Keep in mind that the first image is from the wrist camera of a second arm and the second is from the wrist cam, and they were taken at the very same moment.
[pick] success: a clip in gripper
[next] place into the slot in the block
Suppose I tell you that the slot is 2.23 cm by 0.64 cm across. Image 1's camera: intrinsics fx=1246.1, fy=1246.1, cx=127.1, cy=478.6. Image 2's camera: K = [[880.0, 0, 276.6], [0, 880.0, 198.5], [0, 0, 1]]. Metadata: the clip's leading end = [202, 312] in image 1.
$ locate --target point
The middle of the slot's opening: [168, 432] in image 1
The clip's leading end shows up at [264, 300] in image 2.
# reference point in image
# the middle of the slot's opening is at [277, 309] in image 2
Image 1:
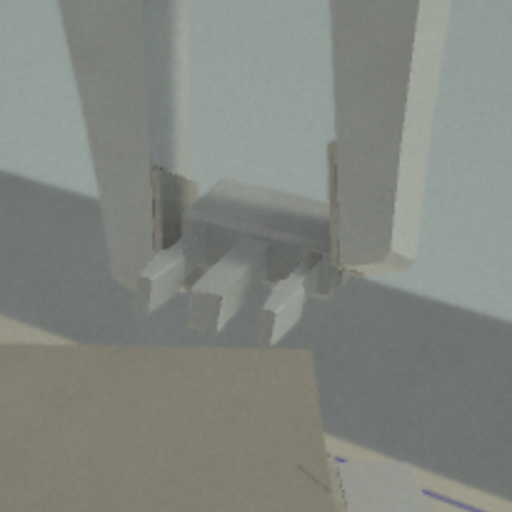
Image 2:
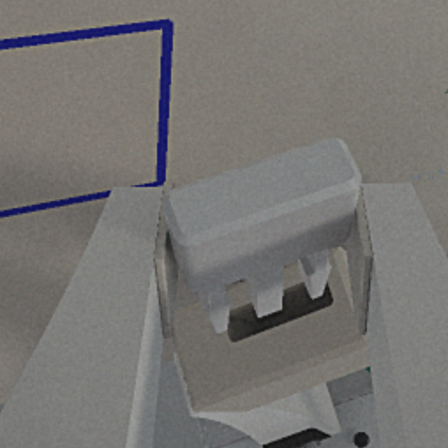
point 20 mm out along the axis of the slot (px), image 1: [170, 342]
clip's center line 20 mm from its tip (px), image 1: [249, 262]
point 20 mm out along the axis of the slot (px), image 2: [243, 296]
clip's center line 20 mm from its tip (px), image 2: [263, 252]
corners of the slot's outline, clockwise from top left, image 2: [221, 313], [324, 273], [335, 304], [230, 344]
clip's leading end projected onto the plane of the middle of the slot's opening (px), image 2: [301, 314]
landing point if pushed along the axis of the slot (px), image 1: [204, 414]
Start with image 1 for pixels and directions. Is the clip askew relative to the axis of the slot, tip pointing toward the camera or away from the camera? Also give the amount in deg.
toward, 8°
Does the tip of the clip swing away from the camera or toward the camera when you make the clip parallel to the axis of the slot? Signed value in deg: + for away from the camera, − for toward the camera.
8
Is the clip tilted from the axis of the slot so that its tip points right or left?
left
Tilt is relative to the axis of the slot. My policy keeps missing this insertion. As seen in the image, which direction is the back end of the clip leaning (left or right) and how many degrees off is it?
Right, 20 degrees
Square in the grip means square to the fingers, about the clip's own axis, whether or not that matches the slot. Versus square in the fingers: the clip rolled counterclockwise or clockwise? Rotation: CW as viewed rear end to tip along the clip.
counterclockwise
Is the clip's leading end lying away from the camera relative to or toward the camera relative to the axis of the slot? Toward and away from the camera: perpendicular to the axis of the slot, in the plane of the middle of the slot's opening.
toward
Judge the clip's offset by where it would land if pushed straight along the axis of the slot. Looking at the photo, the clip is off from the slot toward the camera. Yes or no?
Yes
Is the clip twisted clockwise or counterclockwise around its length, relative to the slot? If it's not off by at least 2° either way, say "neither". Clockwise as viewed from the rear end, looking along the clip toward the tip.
counterclockwise
